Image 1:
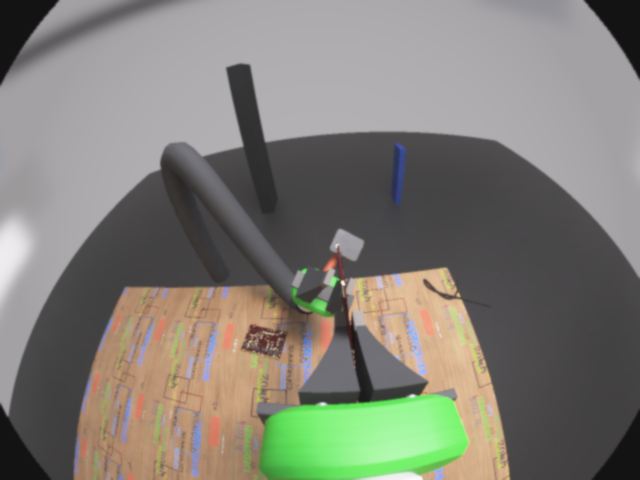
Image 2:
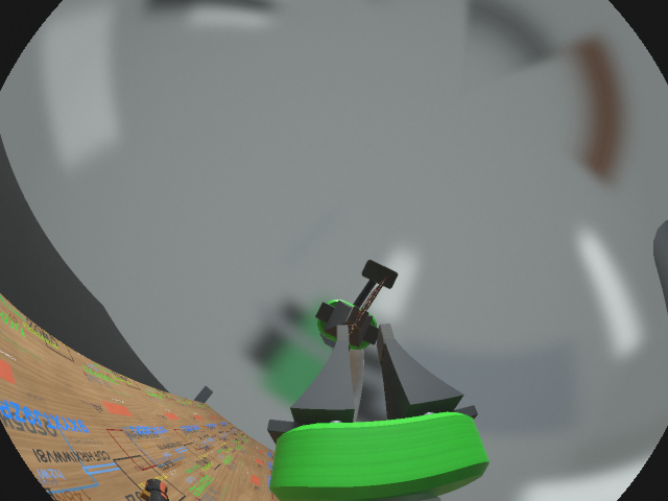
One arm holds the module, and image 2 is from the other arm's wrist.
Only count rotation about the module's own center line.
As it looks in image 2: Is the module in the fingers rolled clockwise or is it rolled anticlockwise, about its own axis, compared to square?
Clockwise
